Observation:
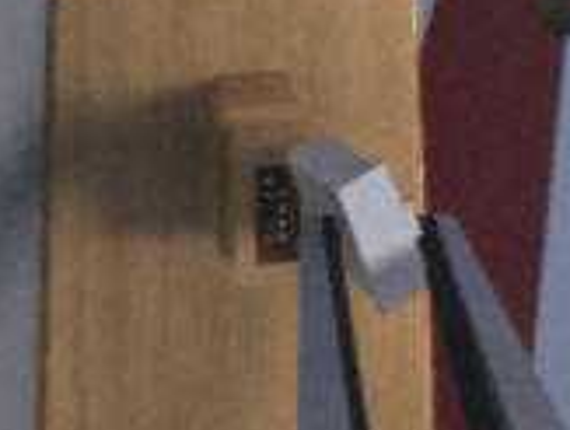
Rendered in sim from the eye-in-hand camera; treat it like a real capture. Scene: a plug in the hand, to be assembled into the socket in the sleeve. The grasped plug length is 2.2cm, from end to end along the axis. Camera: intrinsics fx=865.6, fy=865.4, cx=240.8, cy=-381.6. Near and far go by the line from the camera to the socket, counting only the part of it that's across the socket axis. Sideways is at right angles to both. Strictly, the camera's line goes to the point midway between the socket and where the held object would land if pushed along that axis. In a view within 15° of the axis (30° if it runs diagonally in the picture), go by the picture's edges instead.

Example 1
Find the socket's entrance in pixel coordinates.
(277, 213)
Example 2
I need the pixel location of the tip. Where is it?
(321, 190)
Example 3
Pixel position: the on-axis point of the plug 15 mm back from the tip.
(362, 220)
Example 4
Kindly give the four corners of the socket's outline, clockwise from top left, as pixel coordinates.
(253, 166), (299, 163), (301, 261), (254, 265)
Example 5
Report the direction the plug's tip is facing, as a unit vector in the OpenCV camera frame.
[-0.27, 0.33, 0.90]
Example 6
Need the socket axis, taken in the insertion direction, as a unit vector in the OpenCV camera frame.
[-0.14, 0.17, 0.98]
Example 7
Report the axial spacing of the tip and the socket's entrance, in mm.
7.0
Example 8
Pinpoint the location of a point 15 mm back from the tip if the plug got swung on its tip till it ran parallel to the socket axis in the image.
(347, 245)
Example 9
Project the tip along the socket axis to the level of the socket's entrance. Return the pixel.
(311, 168)
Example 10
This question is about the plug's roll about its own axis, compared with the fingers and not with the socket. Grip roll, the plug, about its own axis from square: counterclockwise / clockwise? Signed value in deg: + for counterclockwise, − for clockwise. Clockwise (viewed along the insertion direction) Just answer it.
23
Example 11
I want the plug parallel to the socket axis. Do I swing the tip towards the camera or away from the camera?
Towards
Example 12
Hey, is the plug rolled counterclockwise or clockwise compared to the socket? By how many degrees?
20 deg counterclockwise
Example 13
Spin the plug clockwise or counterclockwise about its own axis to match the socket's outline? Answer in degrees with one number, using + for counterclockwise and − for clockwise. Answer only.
-20
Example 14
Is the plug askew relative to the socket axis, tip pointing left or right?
Left
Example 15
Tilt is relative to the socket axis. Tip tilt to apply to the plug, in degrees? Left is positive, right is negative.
-11°
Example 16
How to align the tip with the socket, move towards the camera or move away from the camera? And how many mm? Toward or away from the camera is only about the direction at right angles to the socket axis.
3.3 mm away
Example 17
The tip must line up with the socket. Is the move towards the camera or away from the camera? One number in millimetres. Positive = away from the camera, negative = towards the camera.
3.3
